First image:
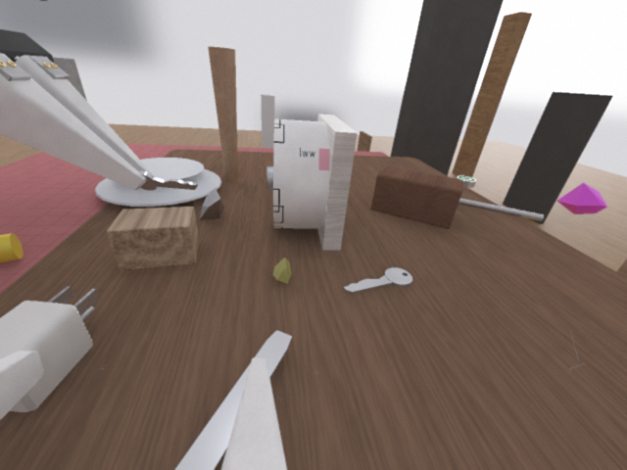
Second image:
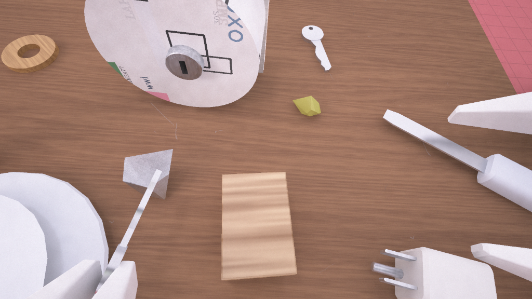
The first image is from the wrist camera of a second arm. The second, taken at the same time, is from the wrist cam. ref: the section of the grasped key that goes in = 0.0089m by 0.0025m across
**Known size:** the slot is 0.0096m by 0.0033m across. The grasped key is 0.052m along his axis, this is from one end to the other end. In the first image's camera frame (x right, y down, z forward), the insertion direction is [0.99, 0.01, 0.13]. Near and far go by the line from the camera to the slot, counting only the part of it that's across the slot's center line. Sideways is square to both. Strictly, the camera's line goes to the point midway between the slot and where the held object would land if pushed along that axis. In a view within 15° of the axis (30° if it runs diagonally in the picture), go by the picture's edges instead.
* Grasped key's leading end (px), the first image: x=196, y=185
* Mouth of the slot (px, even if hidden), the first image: x=267, y=178
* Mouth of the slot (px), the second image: x=183, y=67
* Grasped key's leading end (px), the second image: x=159, y=170
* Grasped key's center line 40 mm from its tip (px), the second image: x=115, y=261
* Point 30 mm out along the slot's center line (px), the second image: x=169, y=112
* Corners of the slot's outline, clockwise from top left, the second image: x=178, y=60, x=184, y=61, x=188, y=74, x=182, y=73
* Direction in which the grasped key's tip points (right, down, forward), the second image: [0.23, -0.86, 0.46]
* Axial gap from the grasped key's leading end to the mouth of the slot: 57 mm
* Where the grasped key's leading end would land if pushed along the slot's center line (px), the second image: x=187, y=78
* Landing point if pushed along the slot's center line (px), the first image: x=267, y=187
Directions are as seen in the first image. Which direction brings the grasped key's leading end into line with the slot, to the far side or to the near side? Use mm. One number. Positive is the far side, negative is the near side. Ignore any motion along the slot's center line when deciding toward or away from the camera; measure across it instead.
-2
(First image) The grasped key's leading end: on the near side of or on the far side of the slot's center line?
Far side
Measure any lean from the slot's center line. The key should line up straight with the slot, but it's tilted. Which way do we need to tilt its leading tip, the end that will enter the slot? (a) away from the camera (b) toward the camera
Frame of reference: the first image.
a
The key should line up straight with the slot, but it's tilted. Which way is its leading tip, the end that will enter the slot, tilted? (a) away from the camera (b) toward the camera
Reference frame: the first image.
b
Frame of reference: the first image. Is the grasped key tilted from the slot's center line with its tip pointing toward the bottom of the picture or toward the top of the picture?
Down
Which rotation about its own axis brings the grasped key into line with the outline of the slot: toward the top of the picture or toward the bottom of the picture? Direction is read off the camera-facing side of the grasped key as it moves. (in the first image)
Up
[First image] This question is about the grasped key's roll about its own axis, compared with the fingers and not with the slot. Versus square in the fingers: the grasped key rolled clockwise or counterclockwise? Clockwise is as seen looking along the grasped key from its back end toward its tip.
Clockwise
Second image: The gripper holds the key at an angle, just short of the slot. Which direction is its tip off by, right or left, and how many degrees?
Right, 7.9 degrees
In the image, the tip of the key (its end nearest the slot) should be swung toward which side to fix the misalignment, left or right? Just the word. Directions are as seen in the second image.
left
